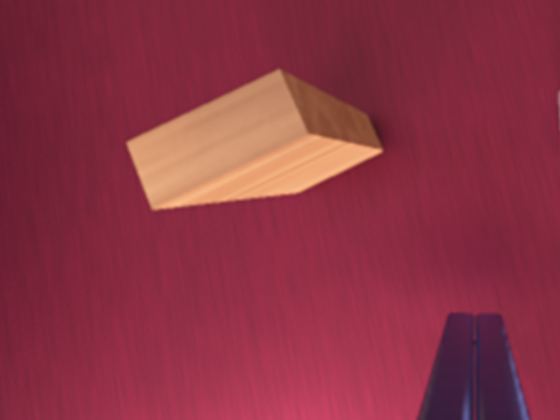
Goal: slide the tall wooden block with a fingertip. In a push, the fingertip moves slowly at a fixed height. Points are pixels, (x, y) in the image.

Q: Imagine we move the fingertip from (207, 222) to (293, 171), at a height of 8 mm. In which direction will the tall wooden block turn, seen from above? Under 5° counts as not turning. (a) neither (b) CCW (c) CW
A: a
